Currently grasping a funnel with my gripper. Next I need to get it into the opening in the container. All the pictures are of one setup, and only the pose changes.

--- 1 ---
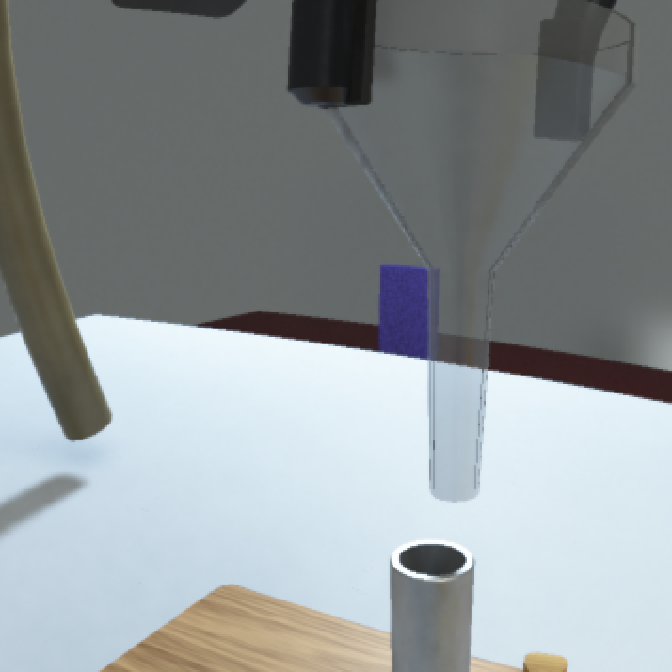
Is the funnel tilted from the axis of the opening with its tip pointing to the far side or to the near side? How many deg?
0°

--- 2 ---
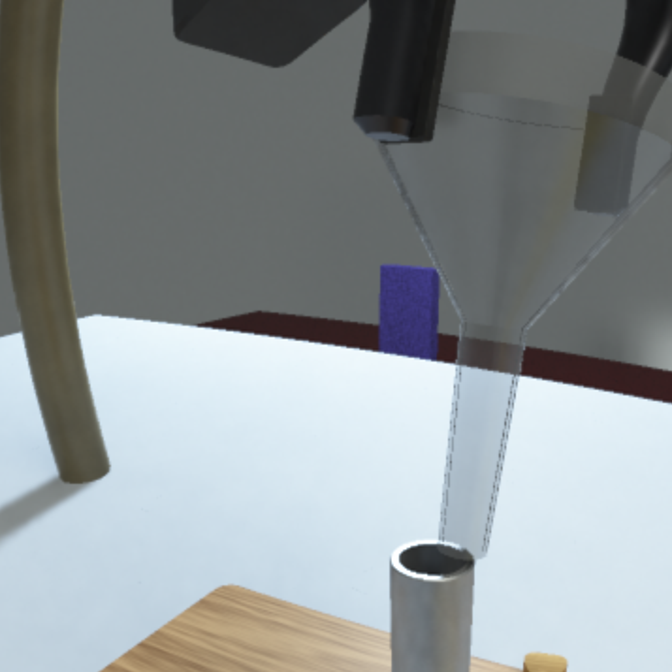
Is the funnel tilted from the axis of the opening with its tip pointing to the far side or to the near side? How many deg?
8° to the near side

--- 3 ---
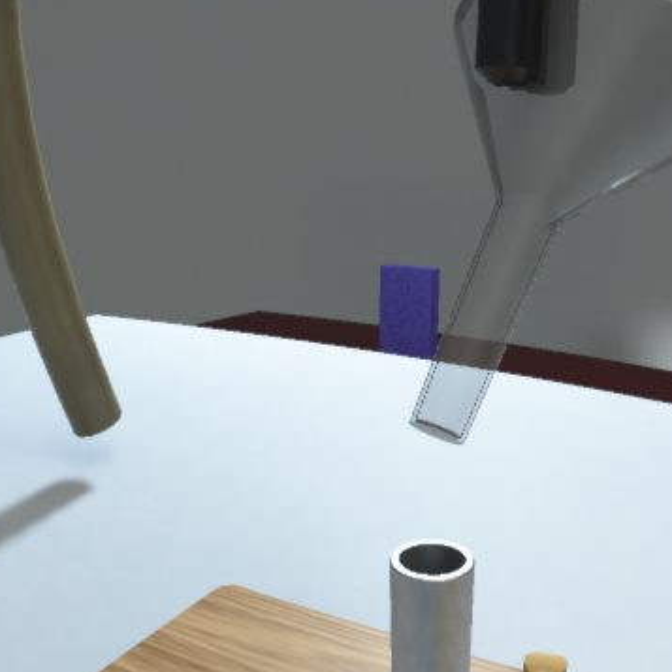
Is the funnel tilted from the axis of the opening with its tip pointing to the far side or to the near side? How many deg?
28° to the near side
